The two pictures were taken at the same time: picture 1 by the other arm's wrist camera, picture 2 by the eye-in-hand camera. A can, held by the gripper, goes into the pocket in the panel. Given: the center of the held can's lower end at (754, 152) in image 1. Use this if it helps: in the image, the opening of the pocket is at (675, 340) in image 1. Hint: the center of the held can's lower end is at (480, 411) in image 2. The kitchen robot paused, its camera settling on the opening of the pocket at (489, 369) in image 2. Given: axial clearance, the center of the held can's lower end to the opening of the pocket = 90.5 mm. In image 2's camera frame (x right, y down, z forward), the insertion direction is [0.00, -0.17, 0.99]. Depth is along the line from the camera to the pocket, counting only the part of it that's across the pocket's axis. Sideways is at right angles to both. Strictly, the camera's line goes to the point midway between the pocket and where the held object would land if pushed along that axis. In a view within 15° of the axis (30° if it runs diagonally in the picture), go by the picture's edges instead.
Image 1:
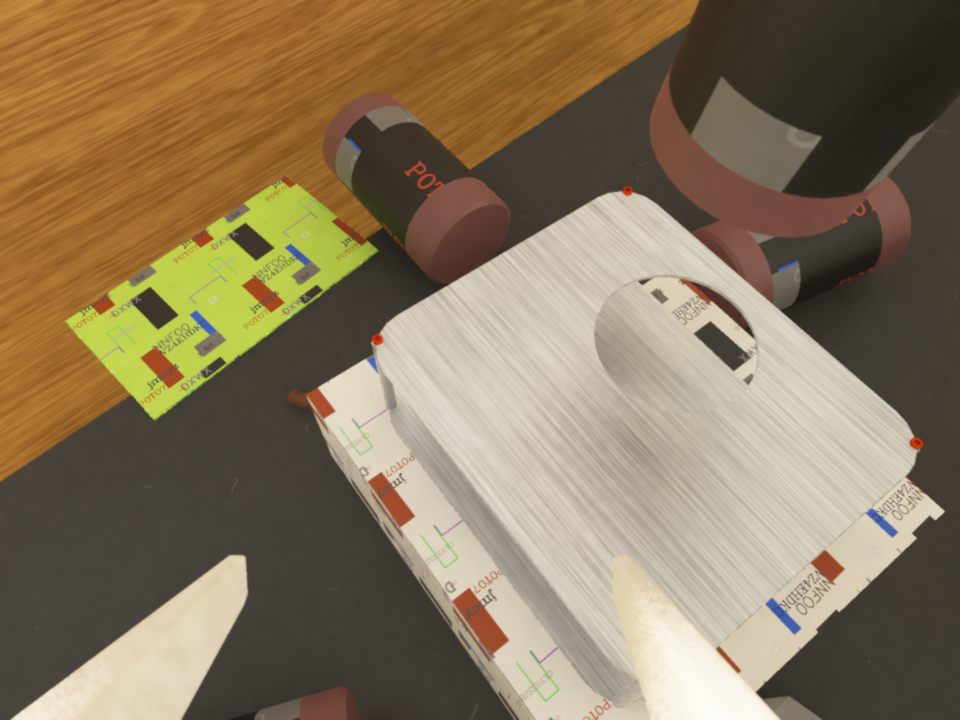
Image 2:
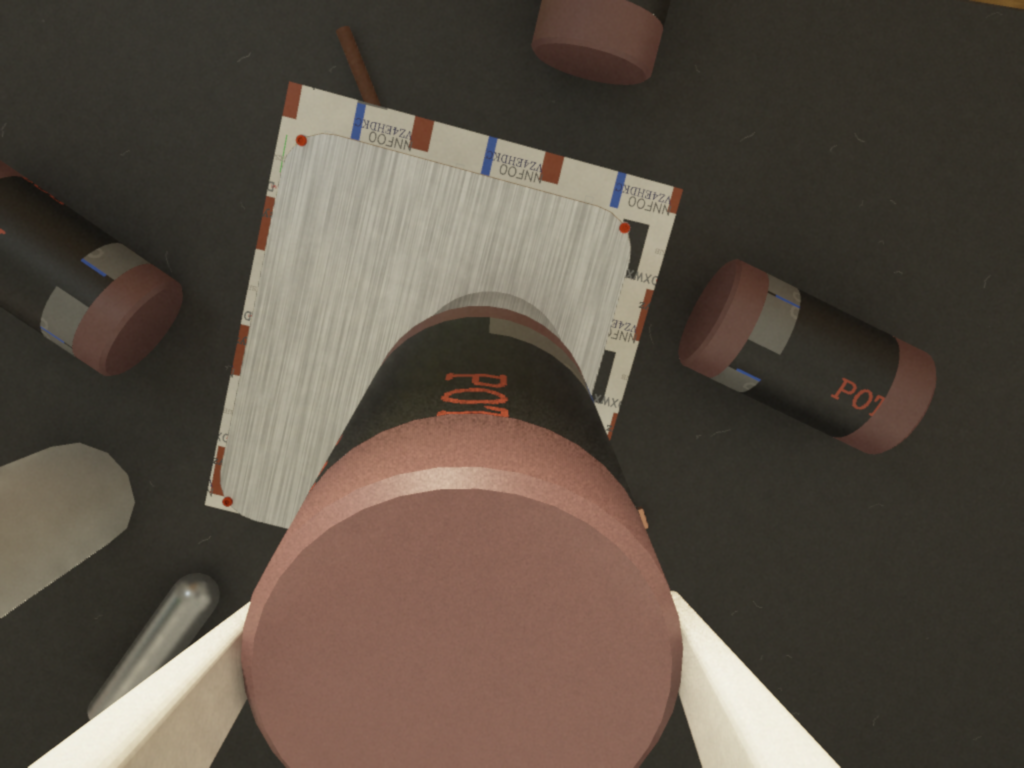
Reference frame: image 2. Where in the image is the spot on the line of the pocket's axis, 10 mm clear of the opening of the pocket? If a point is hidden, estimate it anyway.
(488, 373)
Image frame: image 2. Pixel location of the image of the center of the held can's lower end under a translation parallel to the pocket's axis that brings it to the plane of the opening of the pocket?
(493, 365)
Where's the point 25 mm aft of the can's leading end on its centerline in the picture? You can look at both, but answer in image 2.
(478, 443)
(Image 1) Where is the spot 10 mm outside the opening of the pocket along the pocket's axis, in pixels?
(682, 325)
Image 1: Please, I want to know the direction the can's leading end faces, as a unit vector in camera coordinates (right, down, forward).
[-0.13, 0.46, 0.88]
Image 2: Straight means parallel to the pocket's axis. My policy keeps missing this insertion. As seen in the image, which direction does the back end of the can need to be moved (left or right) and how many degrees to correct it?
Left, 2 degrees
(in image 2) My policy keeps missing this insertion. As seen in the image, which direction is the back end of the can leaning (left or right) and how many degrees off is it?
Right, 2 degrees
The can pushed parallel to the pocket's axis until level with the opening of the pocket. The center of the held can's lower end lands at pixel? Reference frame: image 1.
(674, 335)
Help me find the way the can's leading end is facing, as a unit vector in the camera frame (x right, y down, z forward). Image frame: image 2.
[-0.03, -0.29, 0.96]
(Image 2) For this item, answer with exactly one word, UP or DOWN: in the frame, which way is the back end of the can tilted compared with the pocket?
DOWN
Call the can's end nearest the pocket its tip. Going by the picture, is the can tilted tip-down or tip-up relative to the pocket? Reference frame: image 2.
tip-up
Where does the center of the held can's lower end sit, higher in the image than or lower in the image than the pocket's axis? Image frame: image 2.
higher
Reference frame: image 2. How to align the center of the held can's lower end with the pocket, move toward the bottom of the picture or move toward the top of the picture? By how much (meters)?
0.0013 m down
